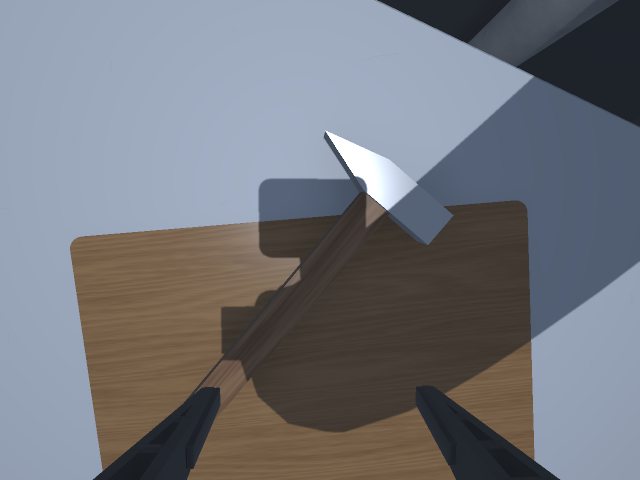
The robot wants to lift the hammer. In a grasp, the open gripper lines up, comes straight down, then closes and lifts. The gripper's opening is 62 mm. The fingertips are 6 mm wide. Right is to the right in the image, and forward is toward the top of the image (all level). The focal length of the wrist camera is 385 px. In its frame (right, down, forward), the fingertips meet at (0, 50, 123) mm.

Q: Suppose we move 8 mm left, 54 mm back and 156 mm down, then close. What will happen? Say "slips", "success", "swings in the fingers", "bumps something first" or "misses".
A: bumps something first

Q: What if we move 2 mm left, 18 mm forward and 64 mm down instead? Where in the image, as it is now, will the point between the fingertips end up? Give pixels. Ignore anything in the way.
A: (310, 294)

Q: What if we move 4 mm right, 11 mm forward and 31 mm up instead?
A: (341, 416)

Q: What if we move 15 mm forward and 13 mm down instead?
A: (317, 335)

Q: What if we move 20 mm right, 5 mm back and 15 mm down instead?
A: (372, 386)

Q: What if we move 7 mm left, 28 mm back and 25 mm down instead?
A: (297, 431)

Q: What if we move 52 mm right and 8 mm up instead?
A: (493, 406)

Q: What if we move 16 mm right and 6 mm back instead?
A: (369, 413)

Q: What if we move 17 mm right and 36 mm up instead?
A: (396, 472)
